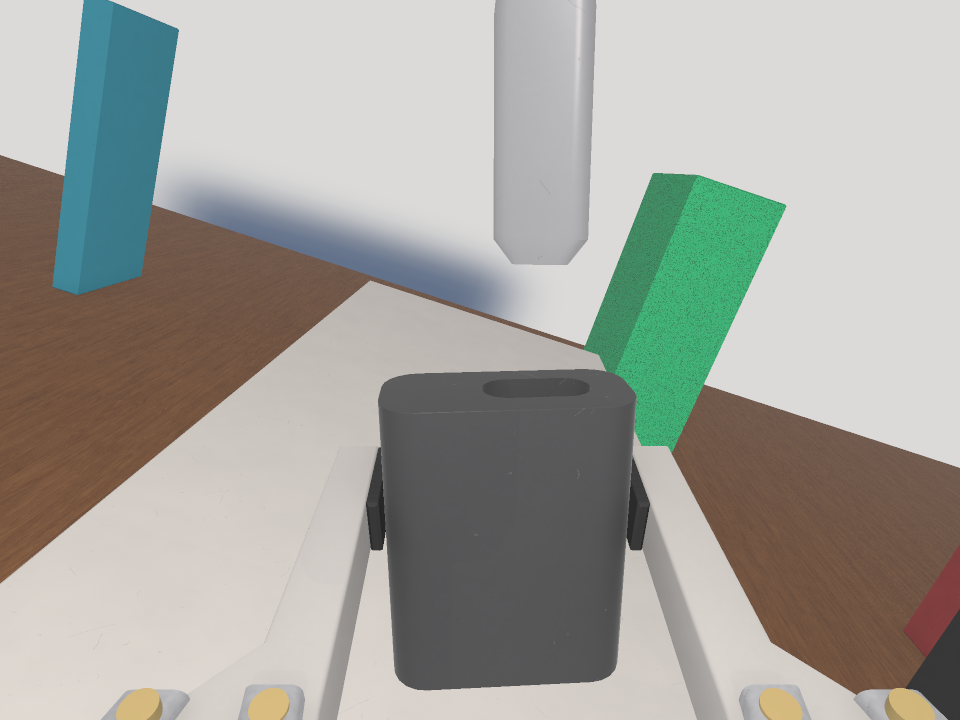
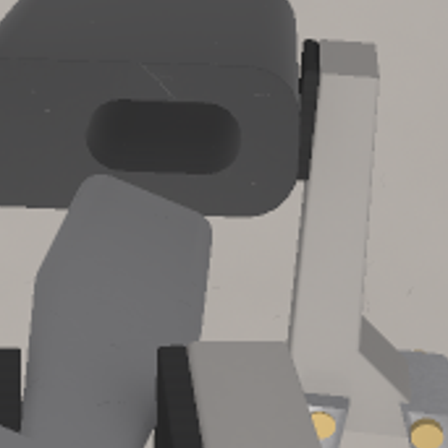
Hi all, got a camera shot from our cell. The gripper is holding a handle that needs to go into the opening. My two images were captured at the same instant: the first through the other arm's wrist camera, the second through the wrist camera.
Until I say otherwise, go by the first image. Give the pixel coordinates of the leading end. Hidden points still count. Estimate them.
[539, 264]
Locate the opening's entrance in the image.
[536, 387]
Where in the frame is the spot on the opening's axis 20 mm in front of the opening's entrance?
[538, 275]
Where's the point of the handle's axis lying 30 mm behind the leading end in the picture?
[543, 66]
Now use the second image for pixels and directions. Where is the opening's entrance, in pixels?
[162, 137]
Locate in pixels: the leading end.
[147, 207]
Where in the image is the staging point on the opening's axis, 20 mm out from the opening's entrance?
[150, 185]
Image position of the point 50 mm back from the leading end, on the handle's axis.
[104, 352]
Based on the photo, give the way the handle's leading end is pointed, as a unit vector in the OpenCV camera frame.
[0.14, -0.15, 0.98]
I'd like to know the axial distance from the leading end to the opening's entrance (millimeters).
22.3 mm
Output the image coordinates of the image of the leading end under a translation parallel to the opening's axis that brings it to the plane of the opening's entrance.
[161, 151]
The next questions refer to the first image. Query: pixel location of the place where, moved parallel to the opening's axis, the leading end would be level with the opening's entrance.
[536, 391]
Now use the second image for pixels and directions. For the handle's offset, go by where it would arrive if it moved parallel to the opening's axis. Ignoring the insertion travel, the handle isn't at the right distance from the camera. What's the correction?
Bring it closer to the camera.
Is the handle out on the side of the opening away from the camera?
Yes
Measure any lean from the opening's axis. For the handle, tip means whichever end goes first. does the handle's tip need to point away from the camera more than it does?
no
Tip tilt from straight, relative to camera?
5° away from the camera.
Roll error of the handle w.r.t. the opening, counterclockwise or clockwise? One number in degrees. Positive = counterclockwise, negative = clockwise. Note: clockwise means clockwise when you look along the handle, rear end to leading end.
-21
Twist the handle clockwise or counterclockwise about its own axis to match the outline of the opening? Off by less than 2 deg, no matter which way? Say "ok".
counterclockwise
